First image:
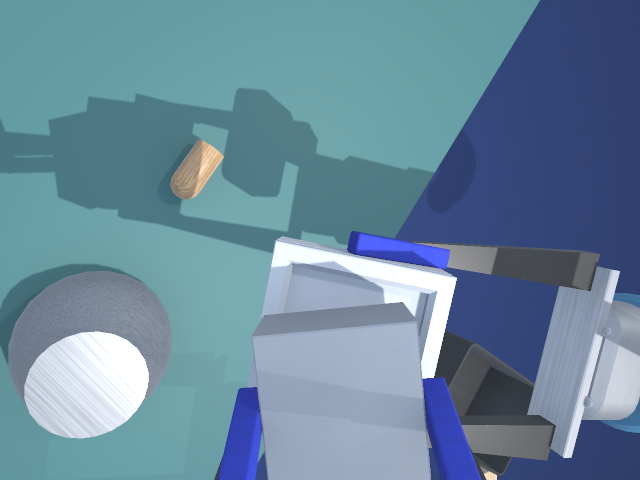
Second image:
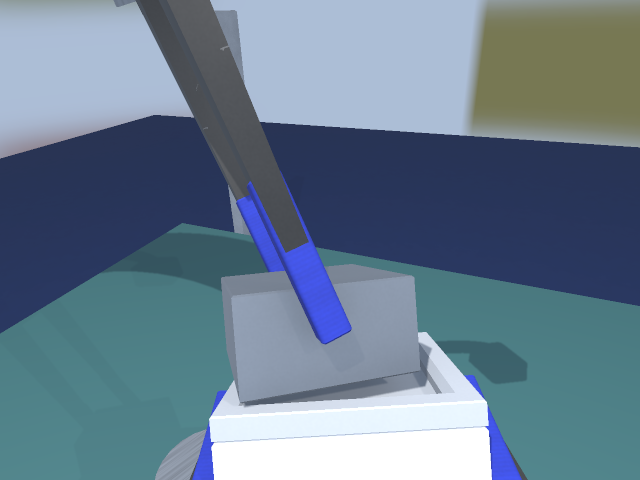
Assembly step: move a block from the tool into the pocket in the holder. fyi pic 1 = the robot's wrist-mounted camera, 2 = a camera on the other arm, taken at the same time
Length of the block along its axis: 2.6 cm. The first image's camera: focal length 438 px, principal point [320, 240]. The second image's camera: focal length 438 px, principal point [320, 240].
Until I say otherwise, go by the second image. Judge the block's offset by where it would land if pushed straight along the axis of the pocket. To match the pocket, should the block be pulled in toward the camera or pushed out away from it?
Pulled in
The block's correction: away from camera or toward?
Toward the camera.
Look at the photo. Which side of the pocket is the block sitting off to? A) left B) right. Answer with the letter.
A
